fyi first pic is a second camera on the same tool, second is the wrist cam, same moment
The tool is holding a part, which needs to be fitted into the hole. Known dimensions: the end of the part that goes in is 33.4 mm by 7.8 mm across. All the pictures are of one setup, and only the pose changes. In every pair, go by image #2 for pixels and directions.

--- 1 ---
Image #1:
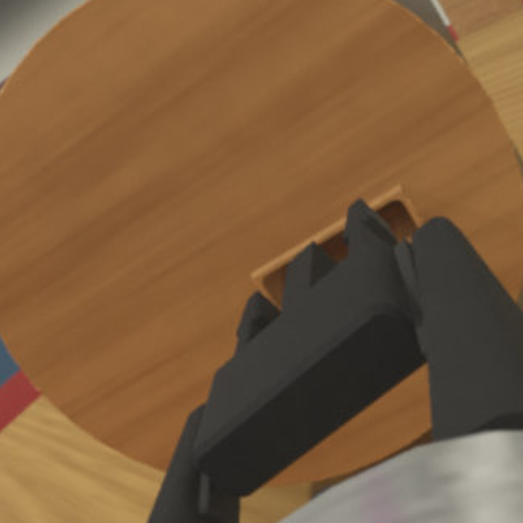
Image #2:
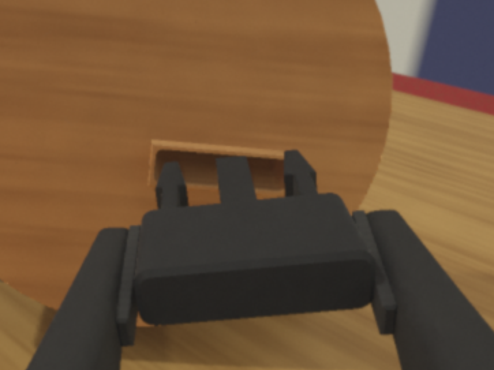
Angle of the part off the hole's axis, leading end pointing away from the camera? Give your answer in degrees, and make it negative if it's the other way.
-1
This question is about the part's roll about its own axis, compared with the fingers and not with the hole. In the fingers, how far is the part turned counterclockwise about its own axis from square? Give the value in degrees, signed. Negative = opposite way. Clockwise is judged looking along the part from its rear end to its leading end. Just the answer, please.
0
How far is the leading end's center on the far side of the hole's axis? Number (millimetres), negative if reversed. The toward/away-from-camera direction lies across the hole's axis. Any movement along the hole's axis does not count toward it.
-7.1
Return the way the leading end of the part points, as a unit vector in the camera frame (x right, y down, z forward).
[0.02, -0.41, 0.91]

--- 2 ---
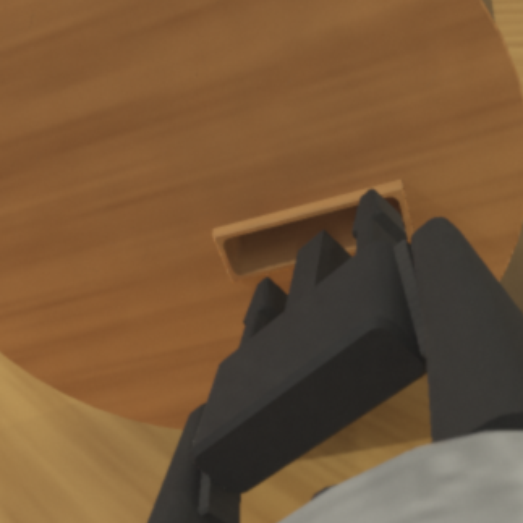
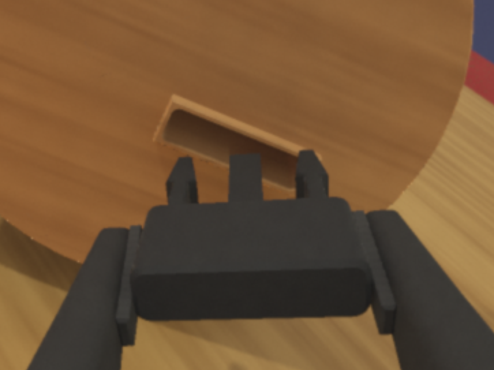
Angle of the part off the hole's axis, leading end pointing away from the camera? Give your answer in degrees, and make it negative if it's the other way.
8
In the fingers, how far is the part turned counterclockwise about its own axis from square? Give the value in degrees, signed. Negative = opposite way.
0
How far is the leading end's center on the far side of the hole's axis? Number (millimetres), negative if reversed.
1.3
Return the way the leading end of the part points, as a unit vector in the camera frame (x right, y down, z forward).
[0.10, -0.43, 0.89]
